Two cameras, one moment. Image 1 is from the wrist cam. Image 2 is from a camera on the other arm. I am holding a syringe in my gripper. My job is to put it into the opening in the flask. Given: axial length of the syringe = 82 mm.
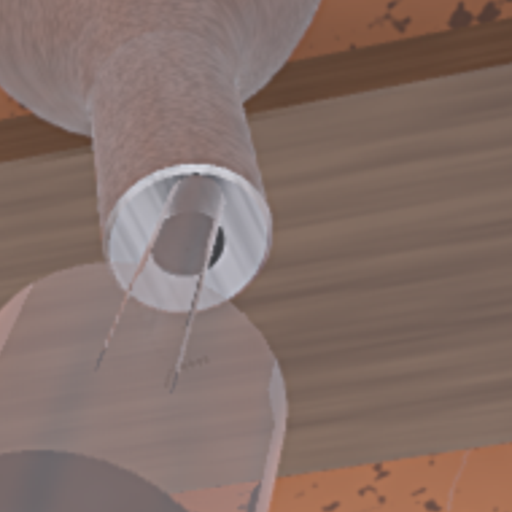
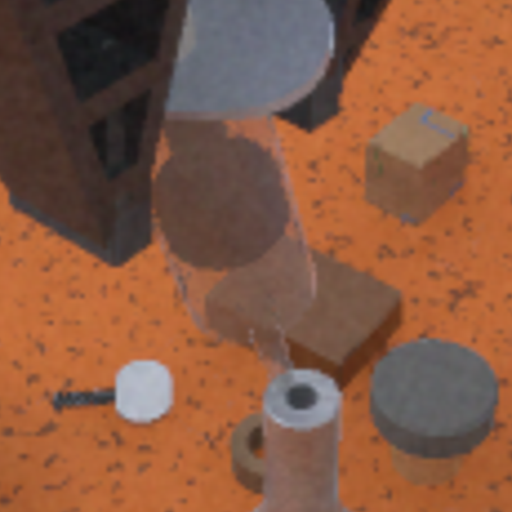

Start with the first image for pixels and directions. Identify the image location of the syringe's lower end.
(196, 201)
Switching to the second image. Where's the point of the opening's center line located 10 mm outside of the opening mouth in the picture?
(301, 347)
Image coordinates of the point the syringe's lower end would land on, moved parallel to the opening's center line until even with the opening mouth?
(283, 384)
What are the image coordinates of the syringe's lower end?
(283, 381)
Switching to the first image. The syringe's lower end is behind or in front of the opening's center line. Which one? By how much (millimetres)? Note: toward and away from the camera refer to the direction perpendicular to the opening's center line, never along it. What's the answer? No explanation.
in front, 3.2 mm
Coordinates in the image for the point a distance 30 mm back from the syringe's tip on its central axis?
(98, 481)
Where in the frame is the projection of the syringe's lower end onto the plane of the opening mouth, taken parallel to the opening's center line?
(195, 196)
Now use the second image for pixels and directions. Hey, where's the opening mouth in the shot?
(301, 396)
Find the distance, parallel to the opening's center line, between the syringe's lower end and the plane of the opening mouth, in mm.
0.6 mm
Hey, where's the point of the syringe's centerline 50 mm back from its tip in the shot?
(202, 152)
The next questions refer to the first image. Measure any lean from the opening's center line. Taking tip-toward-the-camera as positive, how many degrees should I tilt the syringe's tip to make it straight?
4 degrees
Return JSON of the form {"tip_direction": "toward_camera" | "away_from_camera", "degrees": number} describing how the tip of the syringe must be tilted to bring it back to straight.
{"tip_direction": "toward_camera", "degrees": 4}
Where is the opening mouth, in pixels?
(187, 244)
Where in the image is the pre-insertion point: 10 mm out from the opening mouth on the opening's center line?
(202, 329)
